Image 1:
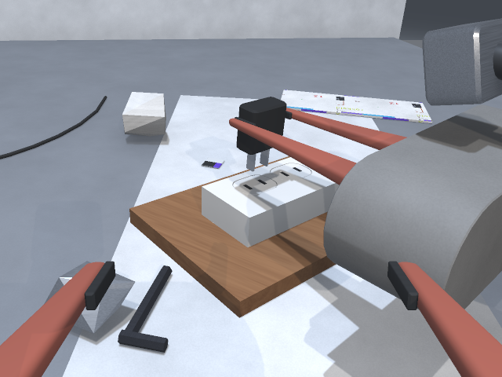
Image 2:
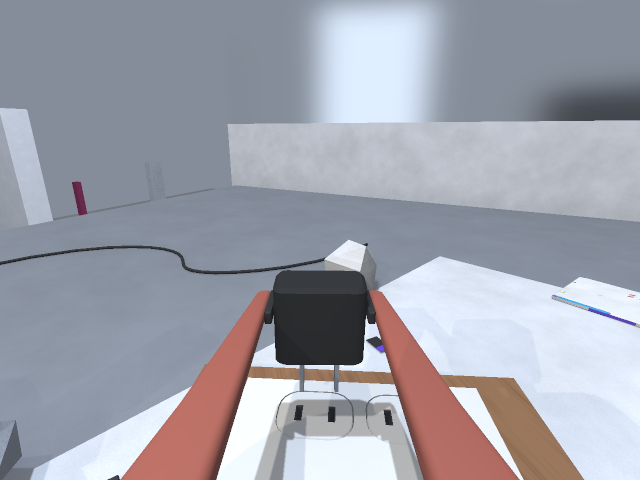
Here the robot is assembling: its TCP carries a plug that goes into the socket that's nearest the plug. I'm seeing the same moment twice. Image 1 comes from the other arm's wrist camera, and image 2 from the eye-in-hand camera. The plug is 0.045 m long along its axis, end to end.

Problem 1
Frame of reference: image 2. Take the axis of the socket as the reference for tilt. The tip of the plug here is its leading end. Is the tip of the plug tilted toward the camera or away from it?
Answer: away

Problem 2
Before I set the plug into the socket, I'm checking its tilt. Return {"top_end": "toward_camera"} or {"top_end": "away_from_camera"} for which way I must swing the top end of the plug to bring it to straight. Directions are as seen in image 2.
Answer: {"top_end": "away_from_camera"}

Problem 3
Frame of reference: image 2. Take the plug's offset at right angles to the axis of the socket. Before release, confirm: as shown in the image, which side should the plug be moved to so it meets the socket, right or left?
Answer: Left

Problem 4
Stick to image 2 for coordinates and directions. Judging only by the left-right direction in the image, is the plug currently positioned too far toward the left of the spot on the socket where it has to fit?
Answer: No

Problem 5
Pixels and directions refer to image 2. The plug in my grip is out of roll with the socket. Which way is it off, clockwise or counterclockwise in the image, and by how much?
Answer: Counterclockwise, by 4°.

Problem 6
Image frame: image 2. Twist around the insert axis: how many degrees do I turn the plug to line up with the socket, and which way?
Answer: 4°, clockwise
